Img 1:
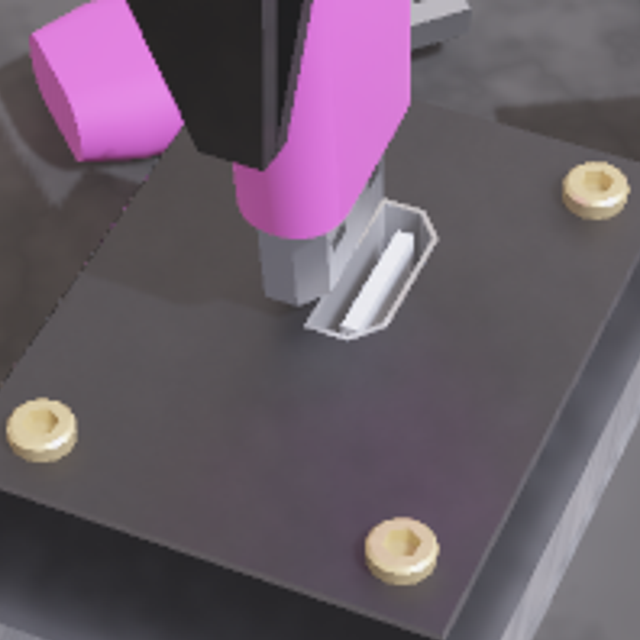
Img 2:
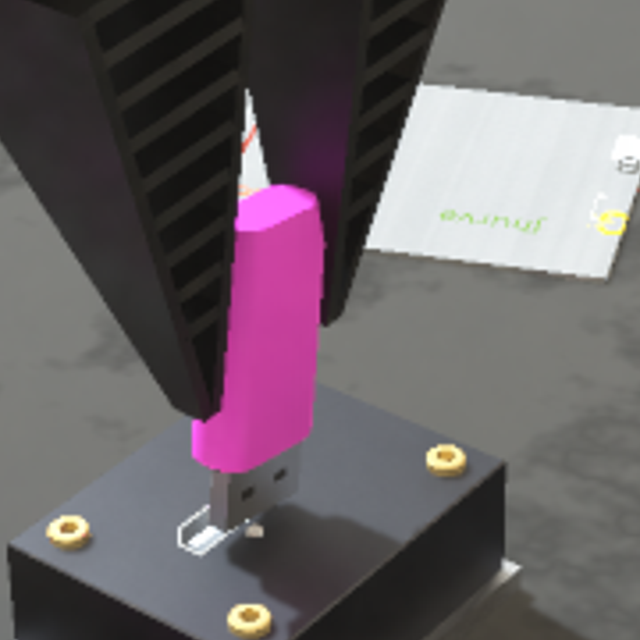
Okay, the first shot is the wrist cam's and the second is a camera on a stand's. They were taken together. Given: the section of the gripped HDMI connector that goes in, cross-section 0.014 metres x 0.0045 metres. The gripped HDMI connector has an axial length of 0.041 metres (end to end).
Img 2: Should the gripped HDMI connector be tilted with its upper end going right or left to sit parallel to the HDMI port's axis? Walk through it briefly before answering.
Bottom at (248, 507)
30 mm back along its center line: (261, 288)
If it were straight, that would be at (241, 301)
The difference has a component of 20.7 px right
At about 8.5 px/mm, that's 20.7 / 8.5 = 2.4 mm
Its upper end leans asin(2.4 / 30) = 5° that way, so its bottom points left
Answer: Left
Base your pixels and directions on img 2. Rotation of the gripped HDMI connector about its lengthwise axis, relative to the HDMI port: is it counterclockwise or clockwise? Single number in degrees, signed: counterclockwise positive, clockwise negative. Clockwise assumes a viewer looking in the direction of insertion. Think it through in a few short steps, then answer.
Across its bottom, its midline runs from (234, 500) to (262, 514)
Matched to the HDMI port, that would run from (234, 500) to (262, 513)
So it's rolled about 1° clockwise
Answer: -1
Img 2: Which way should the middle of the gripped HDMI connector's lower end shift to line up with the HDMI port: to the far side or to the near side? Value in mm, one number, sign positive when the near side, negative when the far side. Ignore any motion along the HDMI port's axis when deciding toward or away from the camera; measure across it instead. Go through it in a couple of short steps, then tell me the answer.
Img 2: bottom at (248, 507), HDMI port at (221, 517)
Img 1: bottom at (330, 238), HDMI port at (378, 271)
Let g be the gap along the axis, d the offset away from img 2's camera, and s the offset to the right in img 2
s ≈ 3.3 mm
In img 2 it looks 1.0 mm out along the axis: 0.8 g + 0.6 d = 1.0
In img 1 it looks 2.4 mm out along the axis: 0.74 g - 0.64 d - 0.22 s = 2.4
Solving: g = 2.6 mm, d = -1.8 mm
Answer: -1.8
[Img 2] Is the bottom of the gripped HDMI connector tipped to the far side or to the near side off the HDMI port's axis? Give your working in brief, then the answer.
Bottom at (248, 507)
30 mm back along its center line: (261, 288)
If it were straight, that would be at (241, 301)
The difference has a component of 14.0 px to the far side
At about 4.58 px/mm, that's 14.0 / 4.58 = 3.1 mm
Its upper end leans asin(3.1 / 30) = 6° that way, so its bottom points to the near side
Answer: Near side
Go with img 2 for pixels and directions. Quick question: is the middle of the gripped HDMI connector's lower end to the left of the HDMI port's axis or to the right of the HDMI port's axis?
Right
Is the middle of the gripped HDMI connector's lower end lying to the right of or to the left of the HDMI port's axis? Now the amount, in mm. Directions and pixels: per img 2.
Right, 3.3 mm
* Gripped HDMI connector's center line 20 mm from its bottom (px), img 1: (317, 27)
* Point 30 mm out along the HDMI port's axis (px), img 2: (213, 313)
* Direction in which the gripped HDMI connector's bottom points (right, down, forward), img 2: [-0.05, 0.90, 0.44]
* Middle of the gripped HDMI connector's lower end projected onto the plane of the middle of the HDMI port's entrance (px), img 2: (248, 524)
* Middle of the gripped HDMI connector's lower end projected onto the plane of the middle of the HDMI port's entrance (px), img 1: (330, 265)
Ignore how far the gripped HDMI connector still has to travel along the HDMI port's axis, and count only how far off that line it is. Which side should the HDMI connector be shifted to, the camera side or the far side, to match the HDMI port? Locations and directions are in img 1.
The camera side, 0.7 mm.
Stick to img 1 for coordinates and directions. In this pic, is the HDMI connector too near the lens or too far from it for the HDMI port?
Too far
